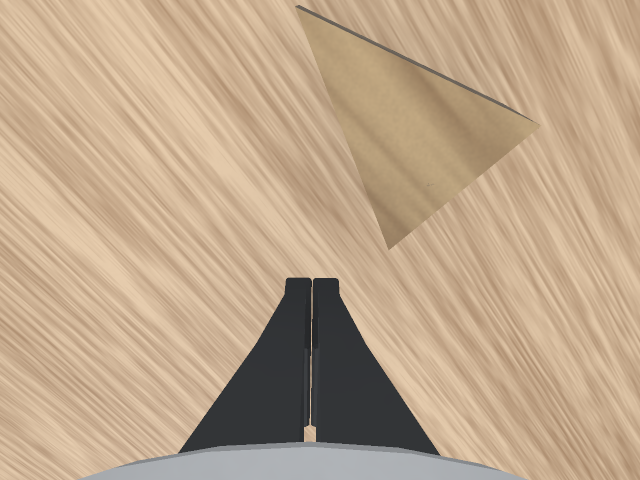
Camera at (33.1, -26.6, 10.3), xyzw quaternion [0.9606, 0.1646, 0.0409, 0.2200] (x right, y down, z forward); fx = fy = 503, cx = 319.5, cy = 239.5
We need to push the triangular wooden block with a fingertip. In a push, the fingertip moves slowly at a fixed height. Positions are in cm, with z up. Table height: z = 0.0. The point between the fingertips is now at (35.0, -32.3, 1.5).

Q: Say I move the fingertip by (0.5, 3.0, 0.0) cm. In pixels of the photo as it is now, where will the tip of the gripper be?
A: (391, 196)

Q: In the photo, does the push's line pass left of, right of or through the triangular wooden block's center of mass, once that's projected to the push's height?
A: Right of it

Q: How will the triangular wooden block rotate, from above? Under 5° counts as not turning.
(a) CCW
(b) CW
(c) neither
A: a

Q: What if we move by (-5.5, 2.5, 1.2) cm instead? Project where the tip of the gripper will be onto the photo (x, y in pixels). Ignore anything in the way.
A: (17, 133)
